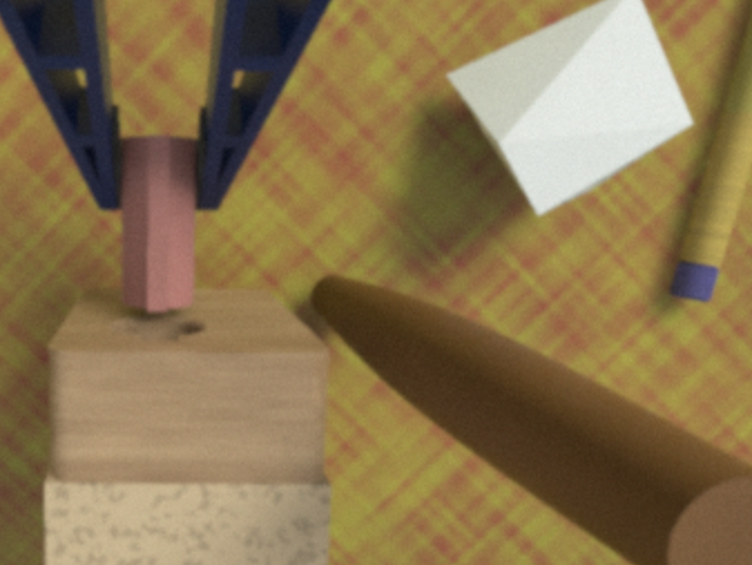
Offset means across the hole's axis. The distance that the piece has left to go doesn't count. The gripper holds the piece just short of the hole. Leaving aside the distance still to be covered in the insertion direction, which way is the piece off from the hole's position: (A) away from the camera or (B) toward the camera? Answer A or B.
A
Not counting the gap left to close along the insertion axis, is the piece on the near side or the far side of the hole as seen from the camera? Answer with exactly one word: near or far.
far
